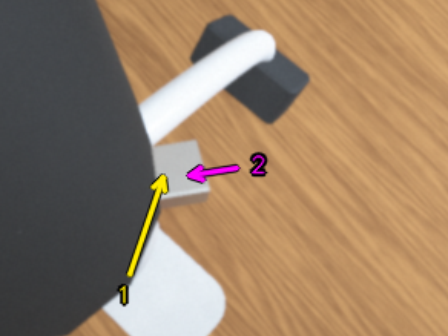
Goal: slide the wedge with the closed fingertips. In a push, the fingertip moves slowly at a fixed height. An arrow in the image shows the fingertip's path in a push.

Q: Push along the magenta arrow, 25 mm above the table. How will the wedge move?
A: It slides along with almost no turn.
